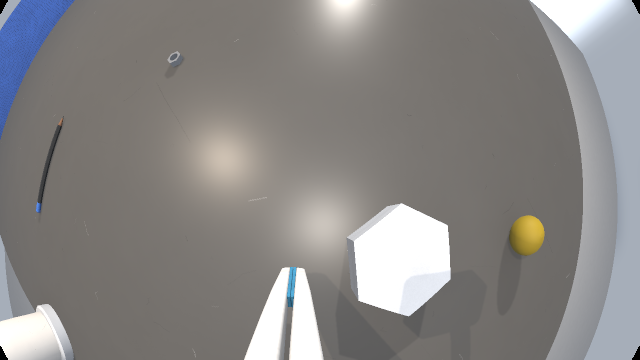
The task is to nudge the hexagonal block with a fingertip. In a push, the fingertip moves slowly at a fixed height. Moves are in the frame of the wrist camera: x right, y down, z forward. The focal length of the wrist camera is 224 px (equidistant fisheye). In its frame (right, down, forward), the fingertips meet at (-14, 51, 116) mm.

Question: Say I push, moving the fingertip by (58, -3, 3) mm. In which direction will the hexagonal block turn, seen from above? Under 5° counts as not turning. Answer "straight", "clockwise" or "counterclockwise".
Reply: straight
